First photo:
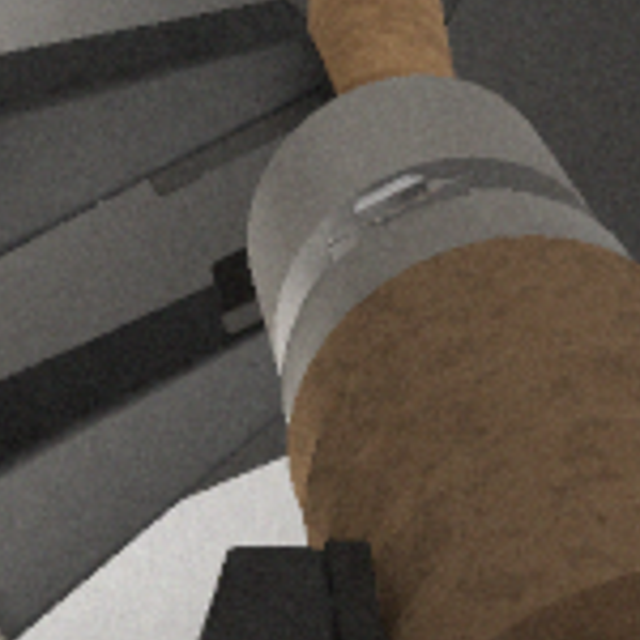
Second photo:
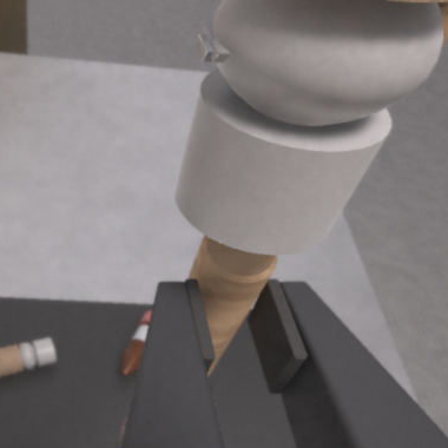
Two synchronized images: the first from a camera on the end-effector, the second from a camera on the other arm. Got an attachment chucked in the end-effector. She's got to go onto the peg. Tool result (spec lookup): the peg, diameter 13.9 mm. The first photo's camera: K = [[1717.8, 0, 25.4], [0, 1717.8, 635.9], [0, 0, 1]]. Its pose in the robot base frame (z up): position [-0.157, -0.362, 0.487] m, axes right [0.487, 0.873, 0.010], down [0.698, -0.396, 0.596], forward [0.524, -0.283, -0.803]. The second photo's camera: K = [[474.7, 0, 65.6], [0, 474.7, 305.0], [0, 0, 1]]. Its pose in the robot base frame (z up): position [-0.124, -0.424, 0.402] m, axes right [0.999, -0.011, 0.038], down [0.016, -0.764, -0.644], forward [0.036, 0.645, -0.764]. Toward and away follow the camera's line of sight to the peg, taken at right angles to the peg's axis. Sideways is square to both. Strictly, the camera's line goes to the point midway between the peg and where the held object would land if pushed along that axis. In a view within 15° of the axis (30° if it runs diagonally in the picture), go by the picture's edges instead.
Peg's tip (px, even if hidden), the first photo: x=391, y=191
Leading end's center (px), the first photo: x=399, y=226
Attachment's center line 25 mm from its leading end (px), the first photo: x=466, y=370
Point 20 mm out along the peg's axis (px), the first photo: x=402, y=297
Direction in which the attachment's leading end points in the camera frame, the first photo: [-0.01, -0.60, 0.80]
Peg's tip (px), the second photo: x=240, y=249
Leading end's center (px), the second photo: x=250, y=203
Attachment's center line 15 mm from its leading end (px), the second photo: x=286, y=116
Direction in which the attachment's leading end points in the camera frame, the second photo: [-0.04, 0.65, 0.76]
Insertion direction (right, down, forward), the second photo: [0.00, 0.54, 0.84]
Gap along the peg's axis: 10.8 mm
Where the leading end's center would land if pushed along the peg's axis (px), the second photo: x=230, y=245
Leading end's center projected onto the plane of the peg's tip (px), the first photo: x=394, y=172
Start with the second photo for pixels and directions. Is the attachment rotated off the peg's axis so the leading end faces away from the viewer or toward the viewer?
Toward
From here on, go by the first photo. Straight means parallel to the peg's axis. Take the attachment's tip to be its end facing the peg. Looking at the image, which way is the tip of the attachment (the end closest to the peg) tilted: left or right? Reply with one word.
left
